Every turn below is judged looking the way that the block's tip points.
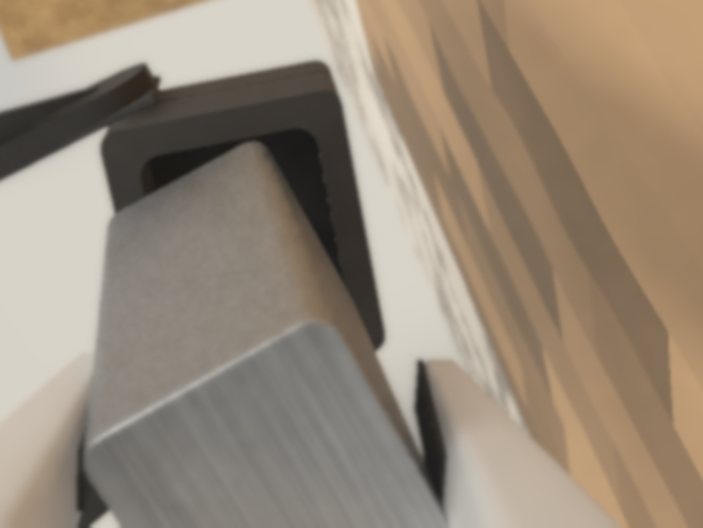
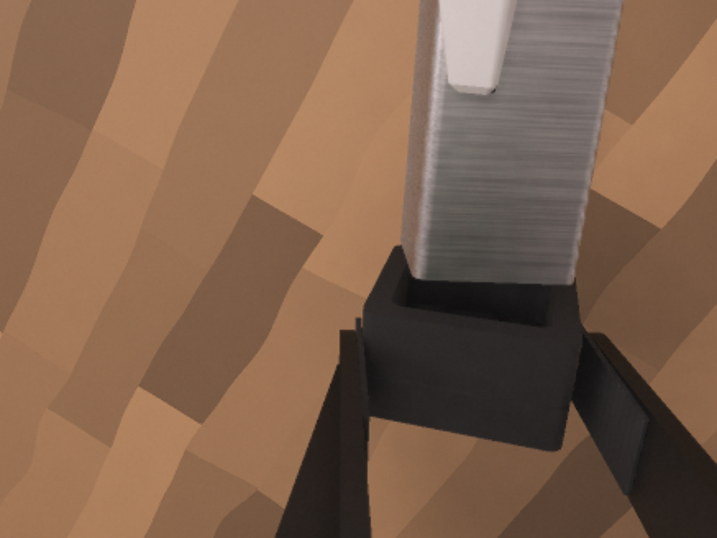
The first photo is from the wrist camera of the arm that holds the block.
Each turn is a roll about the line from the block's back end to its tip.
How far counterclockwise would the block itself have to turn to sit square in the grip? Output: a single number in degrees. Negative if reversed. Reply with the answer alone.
-30.4
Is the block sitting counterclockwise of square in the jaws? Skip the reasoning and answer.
Yes
